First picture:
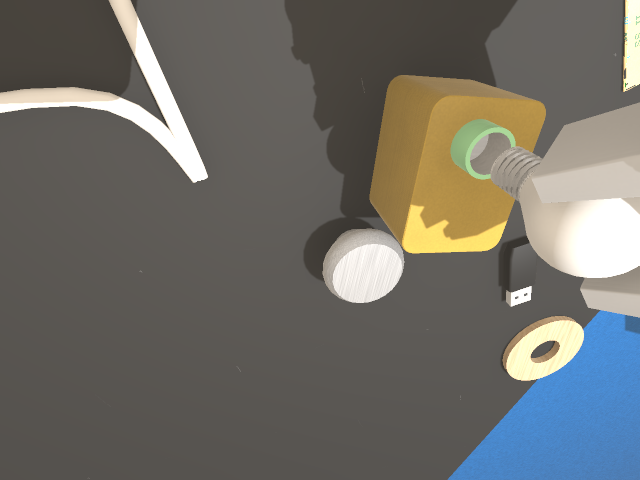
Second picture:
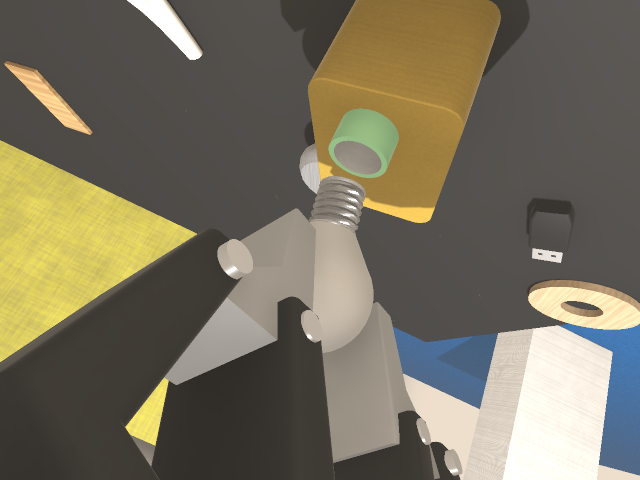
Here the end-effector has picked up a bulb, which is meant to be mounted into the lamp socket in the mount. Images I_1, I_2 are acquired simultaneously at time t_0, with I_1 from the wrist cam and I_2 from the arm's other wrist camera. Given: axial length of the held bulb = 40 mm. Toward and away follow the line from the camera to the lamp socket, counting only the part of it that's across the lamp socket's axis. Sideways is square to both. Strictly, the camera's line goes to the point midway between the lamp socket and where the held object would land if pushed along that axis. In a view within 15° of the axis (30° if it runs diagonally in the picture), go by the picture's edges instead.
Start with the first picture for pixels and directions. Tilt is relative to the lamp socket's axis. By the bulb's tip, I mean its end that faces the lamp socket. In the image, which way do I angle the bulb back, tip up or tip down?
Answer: Tip down

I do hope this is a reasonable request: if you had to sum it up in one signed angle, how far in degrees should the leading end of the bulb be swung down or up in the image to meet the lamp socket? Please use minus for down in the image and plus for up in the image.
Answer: -2°

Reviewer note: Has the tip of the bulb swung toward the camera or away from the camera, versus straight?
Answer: The tip has swung 9° toward the camera.

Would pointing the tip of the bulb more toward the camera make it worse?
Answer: Yes

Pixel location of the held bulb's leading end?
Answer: [507, 165]

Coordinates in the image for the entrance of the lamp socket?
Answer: [490, 154]

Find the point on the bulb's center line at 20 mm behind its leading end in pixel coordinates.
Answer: [564, 202]

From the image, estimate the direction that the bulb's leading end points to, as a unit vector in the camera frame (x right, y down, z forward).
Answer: [-0.32, -0.58, 0.75]

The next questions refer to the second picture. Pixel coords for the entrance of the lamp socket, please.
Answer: [357, 158]

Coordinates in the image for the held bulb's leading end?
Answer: [343, 187]

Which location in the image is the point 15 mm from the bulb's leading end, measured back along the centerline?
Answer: [328, 243]

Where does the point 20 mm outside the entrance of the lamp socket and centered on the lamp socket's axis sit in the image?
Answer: [327, 224]

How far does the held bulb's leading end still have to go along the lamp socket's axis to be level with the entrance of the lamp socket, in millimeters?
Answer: 9.1 mm

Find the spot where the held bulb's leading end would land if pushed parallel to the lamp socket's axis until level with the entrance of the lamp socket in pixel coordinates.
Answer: [356, 158]

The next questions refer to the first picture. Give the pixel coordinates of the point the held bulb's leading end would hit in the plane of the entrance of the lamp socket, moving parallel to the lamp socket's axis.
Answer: [489, 154]
